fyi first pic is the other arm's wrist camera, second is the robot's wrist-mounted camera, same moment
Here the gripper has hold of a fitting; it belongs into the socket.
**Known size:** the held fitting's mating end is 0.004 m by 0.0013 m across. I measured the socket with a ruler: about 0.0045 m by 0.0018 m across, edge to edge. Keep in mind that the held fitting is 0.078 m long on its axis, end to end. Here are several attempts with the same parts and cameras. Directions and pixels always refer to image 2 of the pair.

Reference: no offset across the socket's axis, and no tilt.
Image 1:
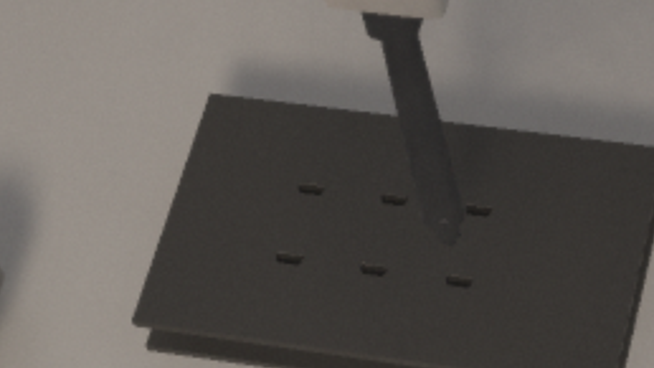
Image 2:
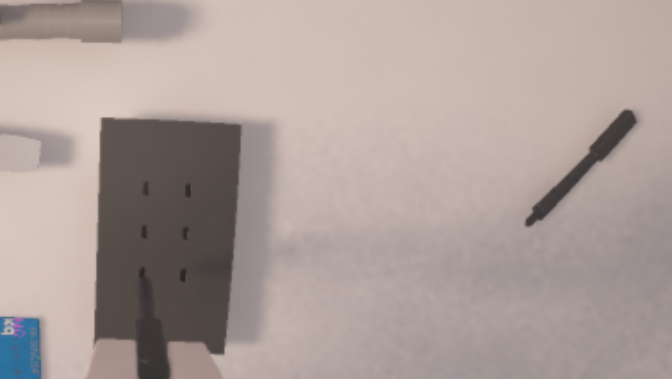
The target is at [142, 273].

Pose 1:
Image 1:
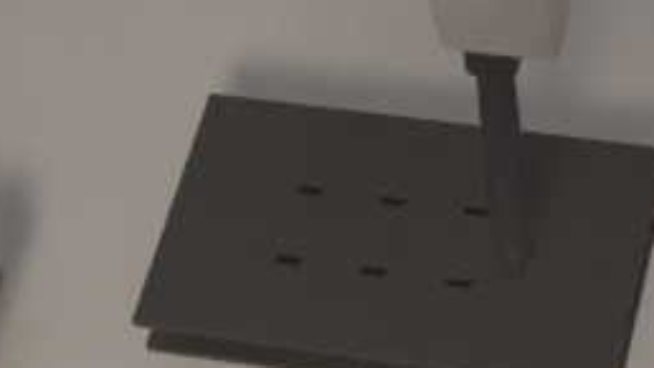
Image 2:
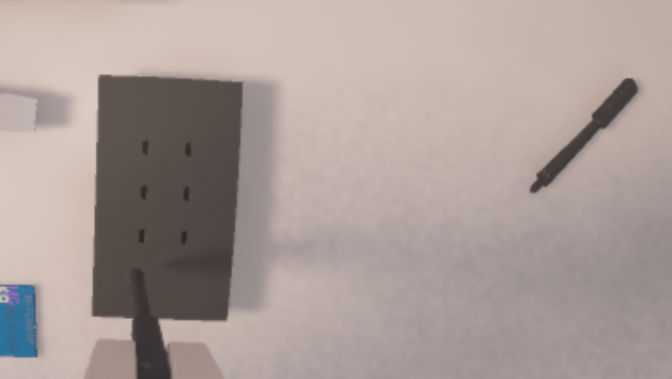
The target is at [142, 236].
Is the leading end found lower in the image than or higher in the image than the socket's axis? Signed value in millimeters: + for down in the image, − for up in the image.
+11

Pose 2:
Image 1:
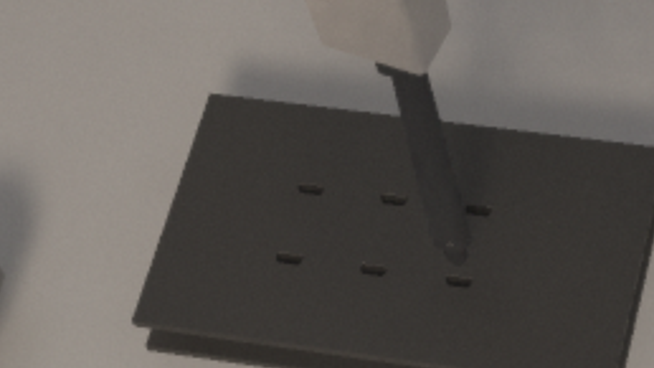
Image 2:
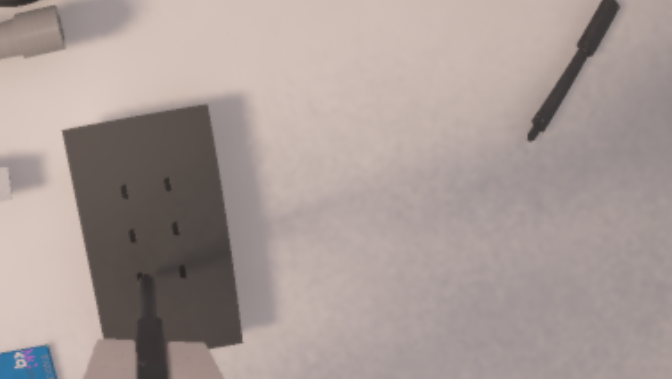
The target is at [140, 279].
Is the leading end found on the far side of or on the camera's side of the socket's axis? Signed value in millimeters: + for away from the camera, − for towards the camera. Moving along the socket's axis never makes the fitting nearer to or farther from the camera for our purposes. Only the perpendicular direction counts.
-1

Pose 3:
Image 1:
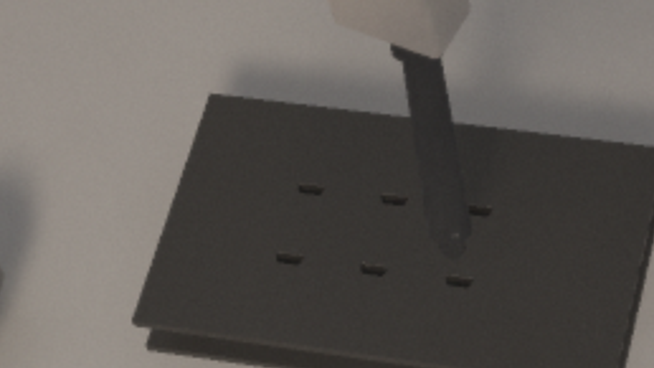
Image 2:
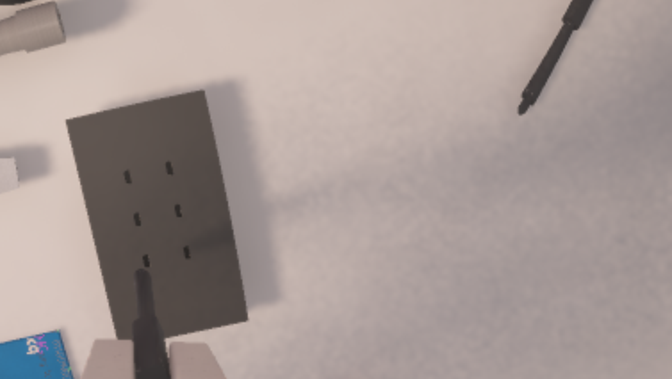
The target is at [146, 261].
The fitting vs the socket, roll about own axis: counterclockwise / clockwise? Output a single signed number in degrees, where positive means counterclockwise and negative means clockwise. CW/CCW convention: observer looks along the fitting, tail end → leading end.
+14
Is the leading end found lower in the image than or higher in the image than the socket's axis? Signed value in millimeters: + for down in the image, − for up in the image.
+2
